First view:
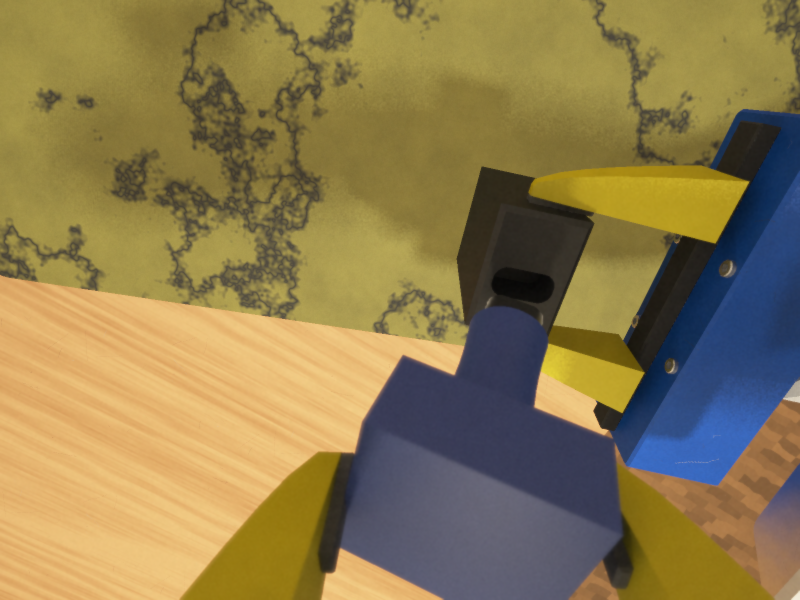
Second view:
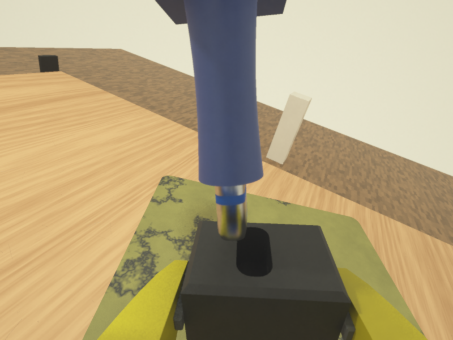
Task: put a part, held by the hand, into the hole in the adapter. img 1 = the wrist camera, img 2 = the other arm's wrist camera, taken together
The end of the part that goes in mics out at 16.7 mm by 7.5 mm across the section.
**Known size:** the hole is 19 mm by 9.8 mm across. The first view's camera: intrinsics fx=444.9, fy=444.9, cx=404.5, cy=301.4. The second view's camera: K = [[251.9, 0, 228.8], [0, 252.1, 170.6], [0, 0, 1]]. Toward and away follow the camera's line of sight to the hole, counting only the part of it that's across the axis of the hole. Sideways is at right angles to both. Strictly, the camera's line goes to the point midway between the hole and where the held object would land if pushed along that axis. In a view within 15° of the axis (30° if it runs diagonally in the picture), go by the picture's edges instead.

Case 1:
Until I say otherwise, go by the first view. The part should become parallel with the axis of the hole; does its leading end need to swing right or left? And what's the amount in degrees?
left, 15°
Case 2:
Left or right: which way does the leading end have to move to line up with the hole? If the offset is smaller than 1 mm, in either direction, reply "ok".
right
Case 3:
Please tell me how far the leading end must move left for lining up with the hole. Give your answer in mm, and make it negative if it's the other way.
-4.7
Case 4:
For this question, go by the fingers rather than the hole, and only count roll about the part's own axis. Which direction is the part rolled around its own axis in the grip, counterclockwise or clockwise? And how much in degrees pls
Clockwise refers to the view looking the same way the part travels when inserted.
clockwise, 14°
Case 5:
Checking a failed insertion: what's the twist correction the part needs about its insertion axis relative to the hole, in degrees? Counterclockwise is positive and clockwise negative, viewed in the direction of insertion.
2°
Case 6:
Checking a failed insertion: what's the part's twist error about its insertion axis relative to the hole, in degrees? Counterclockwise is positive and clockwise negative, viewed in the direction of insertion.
-2°
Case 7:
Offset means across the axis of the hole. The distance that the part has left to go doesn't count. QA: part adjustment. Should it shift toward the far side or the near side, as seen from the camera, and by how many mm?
Near side, 3.7 mm
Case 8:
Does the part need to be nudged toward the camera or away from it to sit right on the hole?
Toward it
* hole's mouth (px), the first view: (522, 285)
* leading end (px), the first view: (514, 309)
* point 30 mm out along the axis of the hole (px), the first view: (544, 336)
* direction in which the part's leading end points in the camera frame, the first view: [0.33, -0.45, 0.83]
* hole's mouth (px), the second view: (253, 249)
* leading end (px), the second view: (234, 228)
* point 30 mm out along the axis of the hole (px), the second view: (260, 152)
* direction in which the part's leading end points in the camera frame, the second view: [0.06, 0.98, 0.21]
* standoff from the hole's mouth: 5.8 mm
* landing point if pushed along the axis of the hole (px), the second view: (233, 243)
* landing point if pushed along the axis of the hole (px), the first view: (511, 300)
